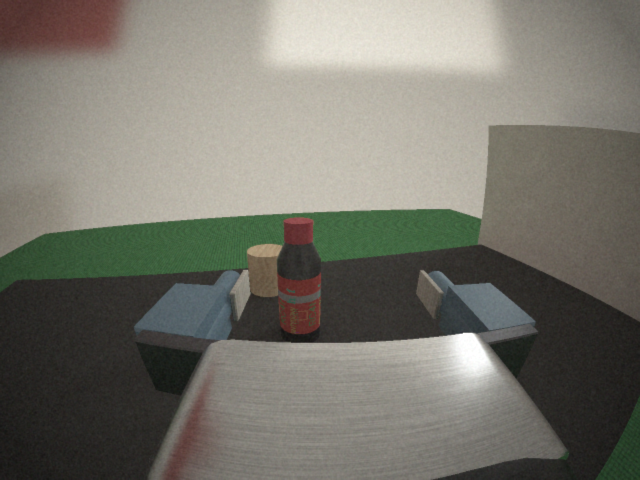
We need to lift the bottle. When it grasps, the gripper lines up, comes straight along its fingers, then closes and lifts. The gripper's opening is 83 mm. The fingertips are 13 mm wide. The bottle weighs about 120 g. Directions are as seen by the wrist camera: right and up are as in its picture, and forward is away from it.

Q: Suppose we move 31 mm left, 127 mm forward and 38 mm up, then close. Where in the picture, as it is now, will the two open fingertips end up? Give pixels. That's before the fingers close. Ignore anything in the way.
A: (252, 221) and (339, 222)

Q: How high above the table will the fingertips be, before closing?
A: 127 mm

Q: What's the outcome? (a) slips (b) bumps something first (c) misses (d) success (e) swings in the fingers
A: d

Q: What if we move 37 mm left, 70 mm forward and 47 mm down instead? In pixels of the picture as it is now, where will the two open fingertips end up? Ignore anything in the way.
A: (229, 325) and (336, 328)

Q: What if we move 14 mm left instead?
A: (222, 281) and (390, 283)
